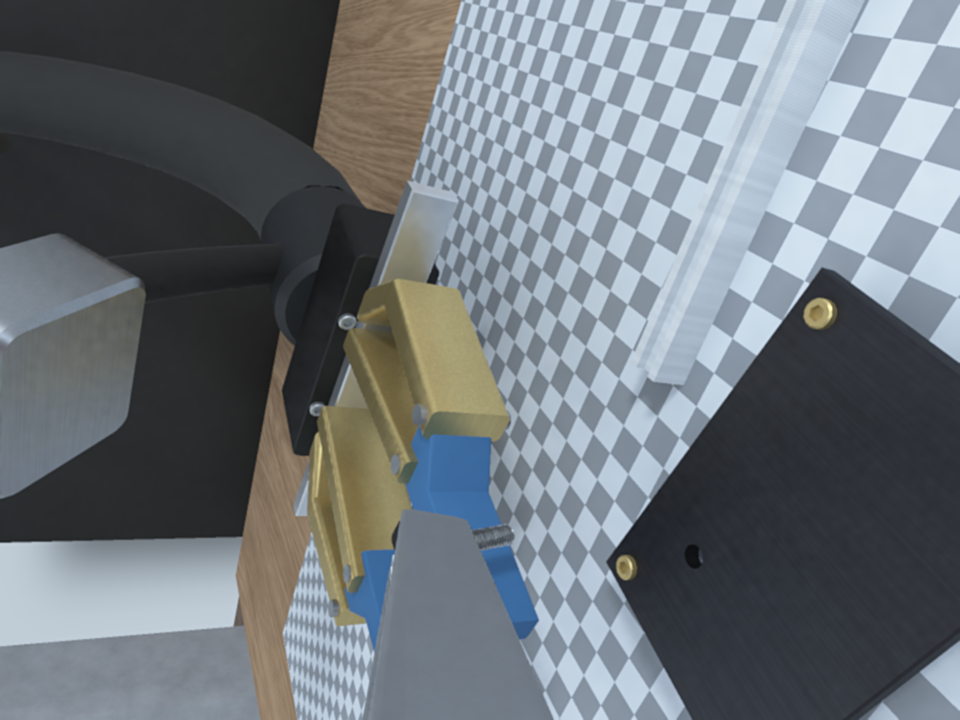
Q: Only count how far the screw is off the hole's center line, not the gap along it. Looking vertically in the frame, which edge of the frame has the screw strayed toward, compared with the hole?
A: The top edge

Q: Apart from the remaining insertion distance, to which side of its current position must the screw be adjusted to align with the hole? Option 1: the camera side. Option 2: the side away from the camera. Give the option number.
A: 1

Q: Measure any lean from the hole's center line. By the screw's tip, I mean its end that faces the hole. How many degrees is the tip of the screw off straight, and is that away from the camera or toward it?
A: 9°, away from the camera

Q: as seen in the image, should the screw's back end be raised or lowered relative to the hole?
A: it should be raised.

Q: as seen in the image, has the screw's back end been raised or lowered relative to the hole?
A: it's been lowered.
